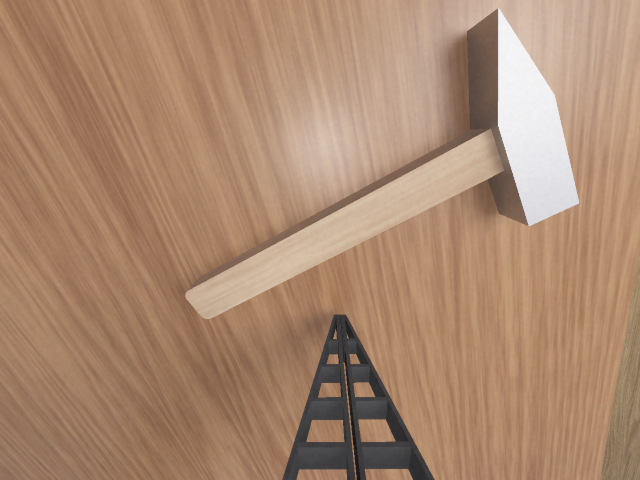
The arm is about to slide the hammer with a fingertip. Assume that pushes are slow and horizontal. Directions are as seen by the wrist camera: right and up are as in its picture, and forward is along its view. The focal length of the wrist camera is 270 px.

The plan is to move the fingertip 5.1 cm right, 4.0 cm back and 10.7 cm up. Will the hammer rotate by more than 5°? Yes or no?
Yes

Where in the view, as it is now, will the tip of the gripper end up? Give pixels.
[451, 122]

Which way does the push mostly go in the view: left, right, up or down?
up

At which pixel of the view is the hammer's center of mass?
[492, 154]

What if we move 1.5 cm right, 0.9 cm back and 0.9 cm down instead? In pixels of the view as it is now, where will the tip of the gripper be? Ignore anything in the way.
[365, 338]
